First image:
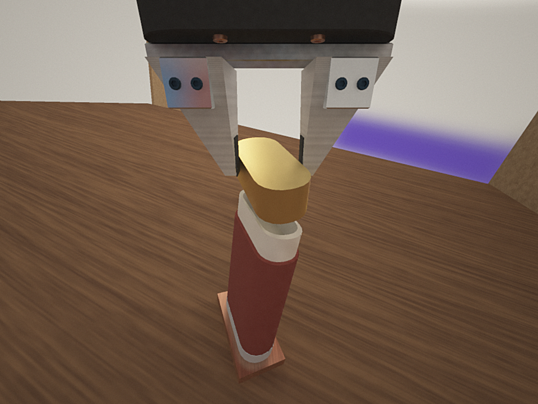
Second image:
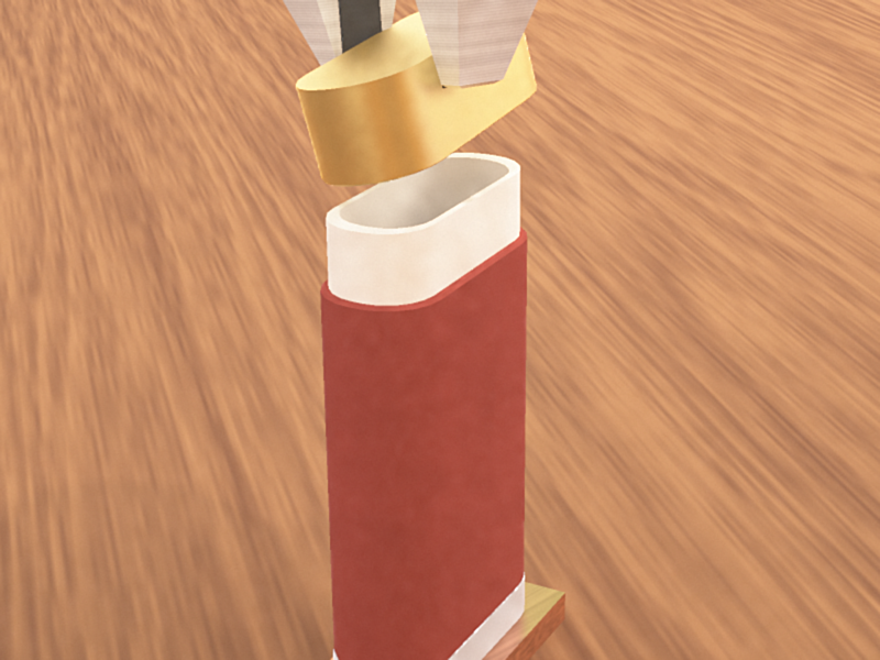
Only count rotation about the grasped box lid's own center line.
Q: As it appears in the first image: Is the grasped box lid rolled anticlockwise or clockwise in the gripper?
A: anticlockwise
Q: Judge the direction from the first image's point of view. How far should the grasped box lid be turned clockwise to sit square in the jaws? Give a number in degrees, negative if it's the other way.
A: 21
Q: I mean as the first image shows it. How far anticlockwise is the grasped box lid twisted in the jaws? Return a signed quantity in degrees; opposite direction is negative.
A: 21
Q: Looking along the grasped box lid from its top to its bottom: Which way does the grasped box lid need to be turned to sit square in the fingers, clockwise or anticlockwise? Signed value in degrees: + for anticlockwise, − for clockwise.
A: -21
